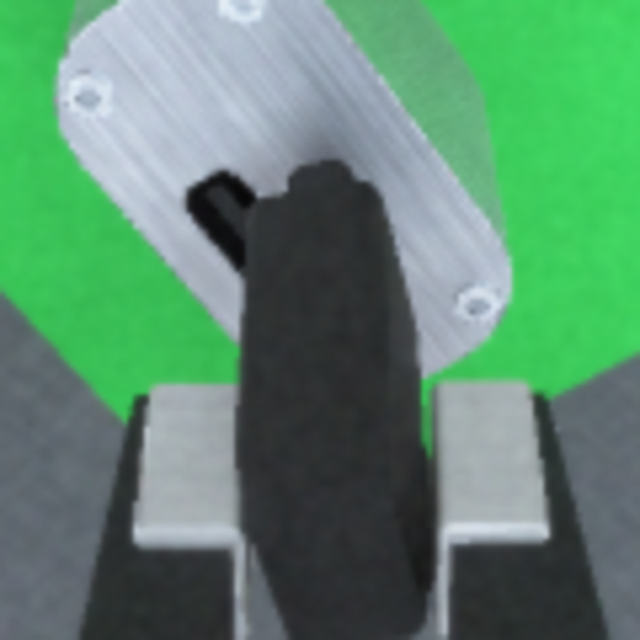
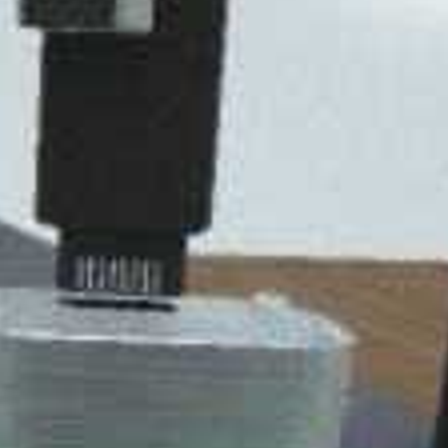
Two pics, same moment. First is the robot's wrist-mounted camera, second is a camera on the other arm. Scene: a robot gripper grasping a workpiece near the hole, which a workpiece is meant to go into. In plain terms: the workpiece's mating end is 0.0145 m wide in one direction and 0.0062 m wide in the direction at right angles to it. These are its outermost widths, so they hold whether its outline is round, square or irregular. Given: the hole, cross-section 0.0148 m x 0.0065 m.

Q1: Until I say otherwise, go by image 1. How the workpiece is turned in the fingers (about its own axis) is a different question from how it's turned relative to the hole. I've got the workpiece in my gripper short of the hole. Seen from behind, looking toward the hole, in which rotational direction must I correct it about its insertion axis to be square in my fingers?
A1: Clockwise

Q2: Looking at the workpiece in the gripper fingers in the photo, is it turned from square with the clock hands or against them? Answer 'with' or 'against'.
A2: against
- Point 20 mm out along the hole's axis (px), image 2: [133, 134]
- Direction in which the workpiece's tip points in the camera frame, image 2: [-0.05, 0.96, 0.28]
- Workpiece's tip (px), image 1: [333, 225]
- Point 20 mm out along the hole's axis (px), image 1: [240, 361]

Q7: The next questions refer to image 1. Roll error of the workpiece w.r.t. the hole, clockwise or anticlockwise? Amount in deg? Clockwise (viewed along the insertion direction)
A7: Clockwise, 21°

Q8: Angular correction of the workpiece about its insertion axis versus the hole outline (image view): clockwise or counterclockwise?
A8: counterclockwise
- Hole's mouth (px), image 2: [116, 304]

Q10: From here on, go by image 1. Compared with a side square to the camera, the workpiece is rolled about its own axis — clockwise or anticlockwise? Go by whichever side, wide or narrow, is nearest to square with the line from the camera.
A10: Anticlockwise
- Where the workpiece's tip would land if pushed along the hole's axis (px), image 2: [117, 318]
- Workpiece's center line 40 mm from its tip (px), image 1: [336, 527]

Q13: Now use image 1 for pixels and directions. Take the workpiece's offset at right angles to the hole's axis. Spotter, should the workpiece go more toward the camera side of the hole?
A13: No

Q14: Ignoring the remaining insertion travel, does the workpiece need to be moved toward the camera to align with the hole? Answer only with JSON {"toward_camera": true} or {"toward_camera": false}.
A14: {"toward_camera": false}

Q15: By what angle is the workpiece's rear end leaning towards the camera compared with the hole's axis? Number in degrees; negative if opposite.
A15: -2
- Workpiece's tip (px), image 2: [120, 291]
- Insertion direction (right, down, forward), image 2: [-0.08, 0.95, 0.29]
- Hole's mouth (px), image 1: [247, 235]
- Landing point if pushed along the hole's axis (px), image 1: [333, 207]

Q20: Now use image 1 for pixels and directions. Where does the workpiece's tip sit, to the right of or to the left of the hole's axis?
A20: Right
